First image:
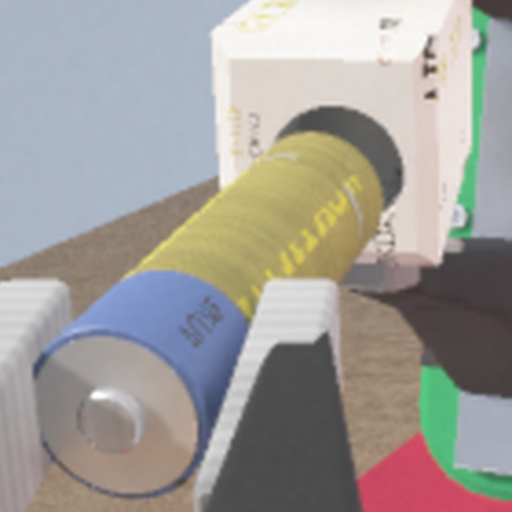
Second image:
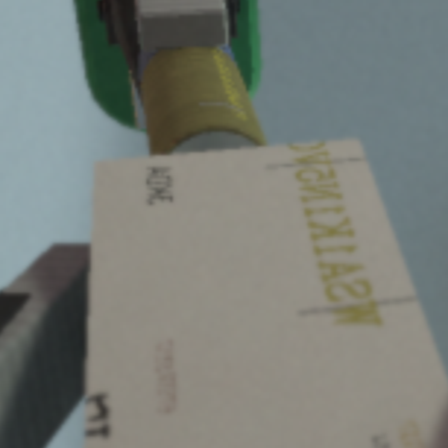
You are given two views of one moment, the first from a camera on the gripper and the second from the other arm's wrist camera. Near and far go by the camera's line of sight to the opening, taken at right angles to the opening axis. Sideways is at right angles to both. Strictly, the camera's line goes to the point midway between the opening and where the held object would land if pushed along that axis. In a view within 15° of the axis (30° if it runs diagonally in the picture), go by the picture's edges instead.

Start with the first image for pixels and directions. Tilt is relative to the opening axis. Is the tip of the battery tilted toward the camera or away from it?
toward
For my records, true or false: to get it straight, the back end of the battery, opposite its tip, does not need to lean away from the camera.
True
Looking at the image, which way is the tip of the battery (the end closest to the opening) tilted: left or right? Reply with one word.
right
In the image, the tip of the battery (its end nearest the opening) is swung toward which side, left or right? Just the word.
right
